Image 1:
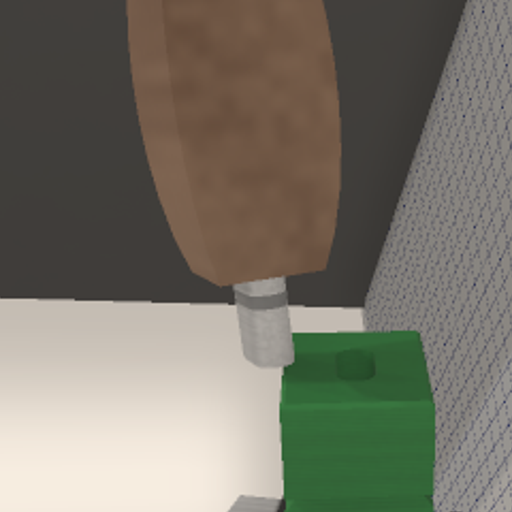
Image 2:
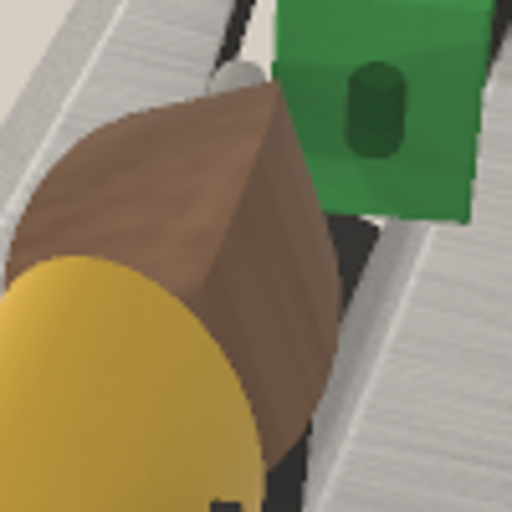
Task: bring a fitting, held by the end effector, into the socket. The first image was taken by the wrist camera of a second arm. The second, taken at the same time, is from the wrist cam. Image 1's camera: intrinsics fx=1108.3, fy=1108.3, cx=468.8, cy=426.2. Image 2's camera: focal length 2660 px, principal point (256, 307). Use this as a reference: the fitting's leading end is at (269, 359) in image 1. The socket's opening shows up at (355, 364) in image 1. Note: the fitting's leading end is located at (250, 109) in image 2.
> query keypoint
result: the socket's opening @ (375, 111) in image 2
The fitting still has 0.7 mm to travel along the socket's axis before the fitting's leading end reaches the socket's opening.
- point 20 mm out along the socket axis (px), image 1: (350, 128)
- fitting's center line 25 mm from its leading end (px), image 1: (227, 48)
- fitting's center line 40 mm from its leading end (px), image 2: (104, 478)
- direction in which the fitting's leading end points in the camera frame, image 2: [0.16, -0.48, 0.86]
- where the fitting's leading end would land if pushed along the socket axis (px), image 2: (251, 102)
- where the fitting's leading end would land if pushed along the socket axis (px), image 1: (269, 367)

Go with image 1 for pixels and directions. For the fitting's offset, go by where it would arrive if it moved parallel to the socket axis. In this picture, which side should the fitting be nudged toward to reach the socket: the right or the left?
It should be nudged toward the right.

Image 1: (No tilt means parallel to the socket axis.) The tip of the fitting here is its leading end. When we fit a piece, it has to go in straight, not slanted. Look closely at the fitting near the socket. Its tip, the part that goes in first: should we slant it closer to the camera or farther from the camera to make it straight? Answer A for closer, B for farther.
B

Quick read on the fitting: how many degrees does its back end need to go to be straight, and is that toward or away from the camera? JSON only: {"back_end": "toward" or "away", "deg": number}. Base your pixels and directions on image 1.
{"back_end": "toward", "deg": 9.0}

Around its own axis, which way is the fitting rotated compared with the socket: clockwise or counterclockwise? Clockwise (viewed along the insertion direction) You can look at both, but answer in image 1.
counterclockwise

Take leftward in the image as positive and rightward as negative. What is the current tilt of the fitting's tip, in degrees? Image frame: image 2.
-5.1°

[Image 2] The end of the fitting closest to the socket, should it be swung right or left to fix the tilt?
It should be swung left.
